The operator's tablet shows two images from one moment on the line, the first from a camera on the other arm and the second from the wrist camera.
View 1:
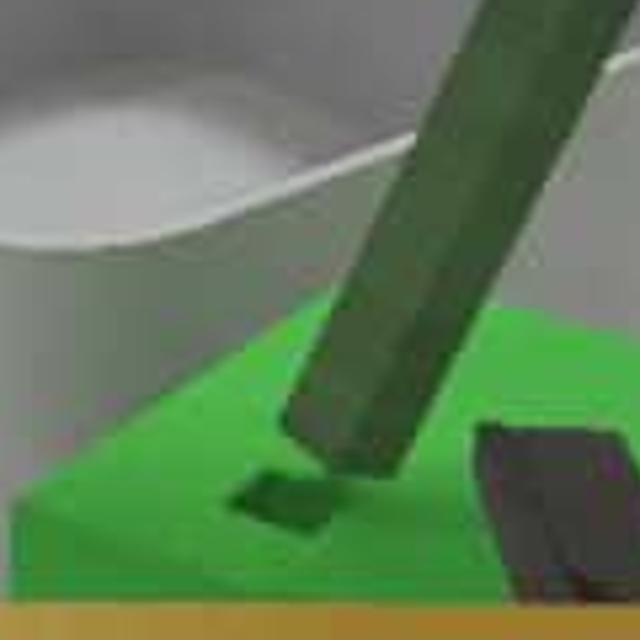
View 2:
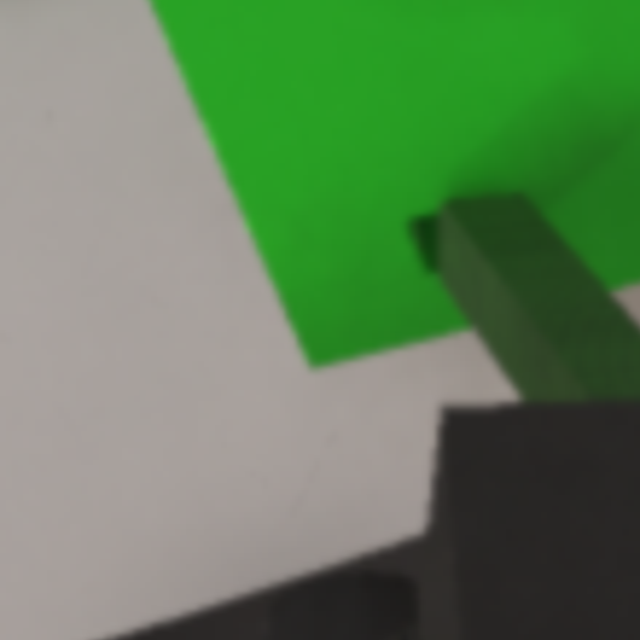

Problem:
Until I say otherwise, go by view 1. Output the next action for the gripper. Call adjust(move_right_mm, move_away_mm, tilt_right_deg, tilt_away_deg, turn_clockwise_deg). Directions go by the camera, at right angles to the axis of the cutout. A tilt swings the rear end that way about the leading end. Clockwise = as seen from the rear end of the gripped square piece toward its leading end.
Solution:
adjust(-3.2, -2.4, -20, -13, -19)
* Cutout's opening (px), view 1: (289, 498)
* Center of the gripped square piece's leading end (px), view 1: (332, 455)
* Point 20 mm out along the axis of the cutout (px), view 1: (309, 274)
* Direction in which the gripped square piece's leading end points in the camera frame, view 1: [-0.41, 0.87, 0.28]
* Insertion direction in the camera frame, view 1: [-0.05, 0.88, 0.48]
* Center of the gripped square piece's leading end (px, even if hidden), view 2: (478, 233)
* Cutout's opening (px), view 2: (462, 239)
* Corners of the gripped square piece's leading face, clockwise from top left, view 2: (444, 202), (515, 196), (512, 263), (442, 271)
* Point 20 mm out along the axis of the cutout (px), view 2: (498, 407)
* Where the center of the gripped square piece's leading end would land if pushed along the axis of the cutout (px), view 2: (473, 209)
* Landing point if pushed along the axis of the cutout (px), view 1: (329, 488)
